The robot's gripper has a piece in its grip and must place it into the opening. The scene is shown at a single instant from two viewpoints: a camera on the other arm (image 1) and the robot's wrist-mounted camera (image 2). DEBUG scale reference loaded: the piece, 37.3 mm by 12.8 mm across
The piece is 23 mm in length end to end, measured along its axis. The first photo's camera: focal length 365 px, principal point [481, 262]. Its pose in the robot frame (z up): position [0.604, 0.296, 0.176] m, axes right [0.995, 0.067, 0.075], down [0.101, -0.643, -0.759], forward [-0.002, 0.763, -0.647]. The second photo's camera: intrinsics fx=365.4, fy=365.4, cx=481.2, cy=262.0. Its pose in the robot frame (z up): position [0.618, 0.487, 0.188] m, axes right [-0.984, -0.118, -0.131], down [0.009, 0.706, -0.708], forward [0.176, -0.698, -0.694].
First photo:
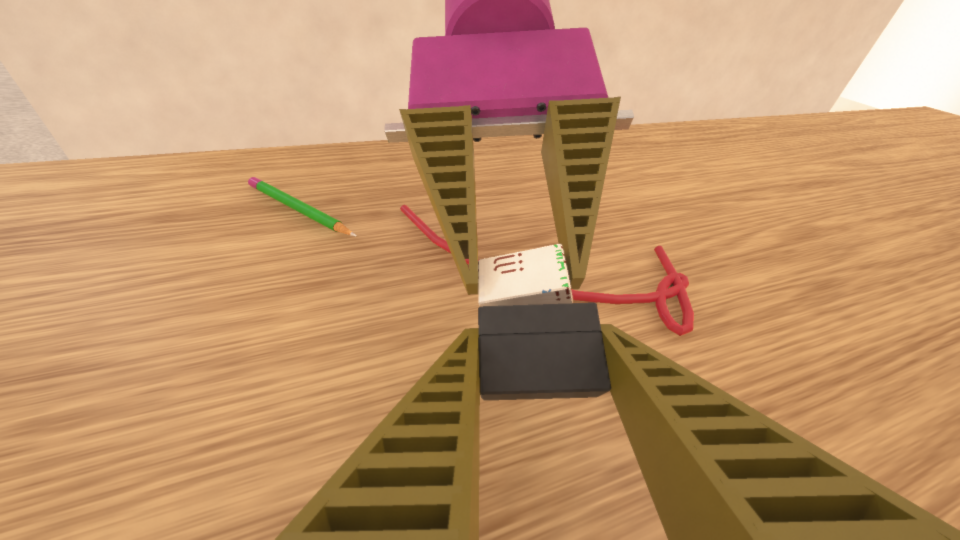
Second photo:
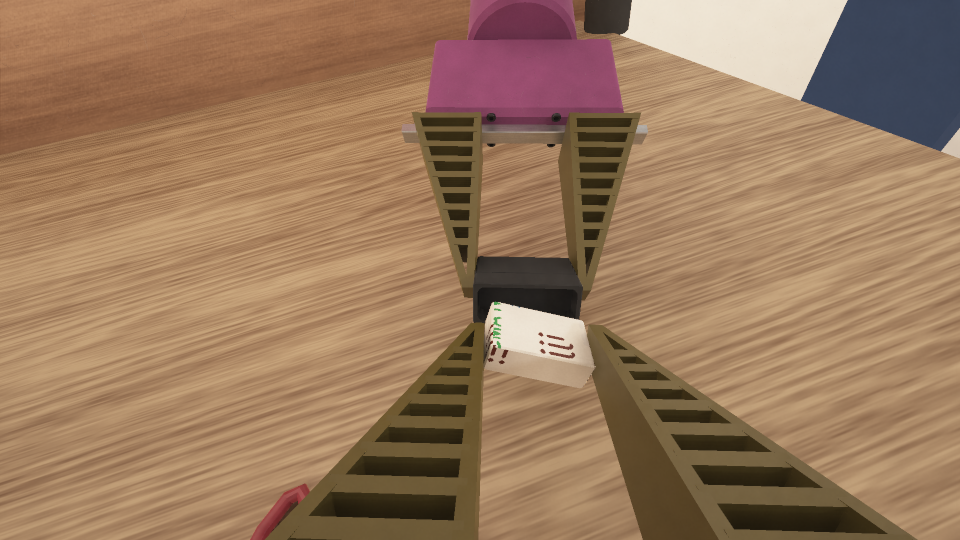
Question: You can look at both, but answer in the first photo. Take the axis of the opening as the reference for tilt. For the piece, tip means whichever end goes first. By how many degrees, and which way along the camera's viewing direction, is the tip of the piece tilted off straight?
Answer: 12° toward the camera
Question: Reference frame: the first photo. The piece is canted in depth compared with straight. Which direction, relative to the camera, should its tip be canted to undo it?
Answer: Away from the camera
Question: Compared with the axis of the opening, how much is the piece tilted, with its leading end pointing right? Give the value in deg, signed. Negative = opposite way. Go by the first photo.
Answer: 1
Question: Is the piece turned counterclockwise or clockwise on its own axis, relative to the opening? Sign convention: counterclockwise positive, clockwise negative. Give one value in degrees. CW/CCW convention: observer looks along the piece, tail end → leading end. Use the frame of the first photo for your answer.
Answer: -14
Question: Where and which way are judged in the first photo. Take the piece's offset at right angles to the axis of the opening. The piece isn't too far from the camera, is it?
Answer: Yes, it is.
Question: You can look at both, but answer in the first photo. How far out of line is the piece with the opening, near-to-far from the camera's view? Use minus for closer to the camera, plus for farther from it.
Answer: +4 mm
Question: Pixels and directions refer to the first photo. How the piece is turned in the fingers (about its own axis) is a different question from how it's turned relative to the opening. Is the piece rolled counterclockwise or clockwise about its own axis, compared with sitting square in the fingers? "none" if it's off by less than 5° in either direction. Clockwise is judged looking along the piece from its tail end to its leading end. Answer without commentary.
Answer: clockwise
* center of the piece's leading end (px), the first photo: [526, 304]
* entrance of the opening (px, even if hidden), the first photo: [534, 312]
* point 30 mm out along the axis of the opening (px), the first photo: [528, 245]
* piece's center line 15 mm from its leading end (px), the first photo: [522, 274]
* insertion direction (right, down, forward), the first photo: [0.02, 0.89, -0.45]
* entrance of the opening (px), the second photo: [526, 305]
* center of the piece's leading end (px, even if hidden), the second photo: [533, 321]
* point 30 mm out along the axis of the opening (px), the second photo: [532, 349]
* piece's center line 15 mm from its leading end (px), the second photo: [536, 350]
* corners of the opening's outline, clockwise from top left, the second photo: [477, 287], [578, 289], [574, 323], [477, 320]
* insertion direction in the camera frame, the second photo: [0.05, -0.37, 0.93]
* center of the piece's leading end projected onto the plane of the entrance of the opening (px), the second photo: [532, 315]
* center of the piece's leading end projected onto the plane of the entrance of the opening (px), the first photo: [527, 316]
